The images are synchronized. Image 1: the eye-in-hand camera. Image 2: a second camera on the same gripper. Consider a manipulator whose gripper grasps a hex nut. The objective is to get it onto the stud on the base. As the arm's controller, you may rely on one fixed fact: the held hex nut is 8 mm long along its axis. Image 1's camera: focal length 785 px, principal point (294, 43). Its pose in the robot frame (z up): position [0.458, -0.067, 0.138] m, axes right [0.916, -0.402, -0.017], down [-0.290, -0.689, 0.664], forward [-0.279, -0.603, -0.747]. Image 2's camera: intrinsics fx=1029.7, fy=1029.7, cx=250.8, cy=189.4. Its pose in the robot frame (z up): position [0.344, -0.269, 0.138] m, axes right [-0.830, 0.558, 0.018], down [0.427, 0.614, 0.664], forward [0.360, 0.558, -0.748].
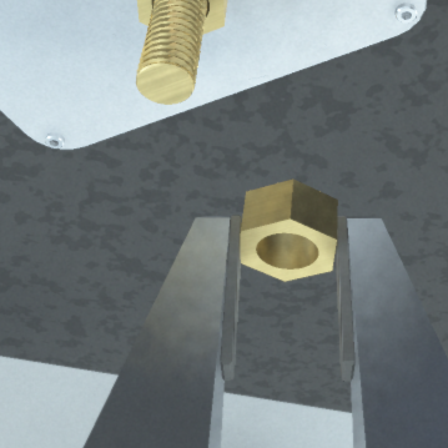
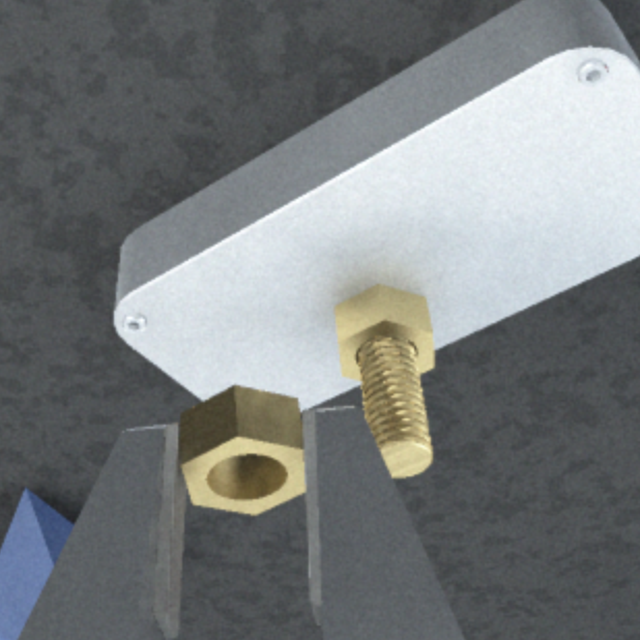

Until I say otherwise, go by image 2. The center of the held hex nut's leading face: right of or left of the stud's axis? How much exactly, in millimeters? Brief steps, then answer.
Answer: Leading end at (243, 424), stud at (402, 461)
Gap along the axis ≈ 6.9 mm
Pushed straight on, it lands at (242, 383)
Its miss has a component of 151.7 px left
Scale that way ≈ 6.71 px/mm
Offset = 151.7 / 6.71 = 22.6 mm
Answer: 22.6 mm left
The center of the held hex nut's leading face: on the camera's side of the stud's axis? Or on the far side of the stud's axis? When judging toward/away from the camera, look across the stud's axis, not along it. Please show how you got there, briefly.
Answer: Image 2: leading end at (243, 424), stud at (402, 461)
Image 1: leading end at (290, 210), stud at (164, 85)
Let g be the gap along the axis, d the offset away from image 2's camera, and s the offset to the right in image 2
s ≈ -22.6 mm
In image 2 it looks -7.3 mm out along the axis: 0.84 g + 0.54 d + 0.04 s = -7.3
In image 1 it looks 17.7 mm out along the axis: 0.72 g - 0.69 d + 0.12 s = 17.7
Solving: g = 6.8 mm, d = -22.5 mm
Answer: camera's side
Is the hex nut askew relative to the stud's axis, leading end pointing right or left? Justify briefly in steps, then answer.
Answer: Leading end at (243, 424)
10 mm back along its center line: (247, 487)
If it were straight, that would be at (244, 488)
The difference has a component of 3.6 px right
At about 7.65 px/mm, that's 3.6 / 7.65 = 0.5 mm
Its tail end leans asin(0.5 / 10) = 3° that way, so its leading end points left
Answer: left
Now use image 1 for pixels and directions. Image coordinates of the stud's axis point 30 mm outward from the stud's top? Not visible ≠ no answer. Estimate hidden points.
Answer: (133, 241)
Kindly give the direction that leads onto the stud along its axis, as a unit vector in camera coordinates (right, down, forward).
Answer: [0.02, -0.66, 0.75]
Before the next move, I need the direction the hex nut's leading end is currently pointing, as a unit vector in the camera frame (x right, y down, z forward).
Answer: [0.06, -0.66, 0.75]
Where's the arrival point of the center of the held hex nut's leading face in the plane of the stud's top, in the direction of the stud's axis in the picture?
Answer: (291, 179)
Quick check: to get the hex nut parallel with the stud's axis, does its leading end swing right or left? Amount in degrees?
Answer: 3° left
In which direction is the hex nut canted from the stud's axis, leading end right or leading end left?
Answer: right
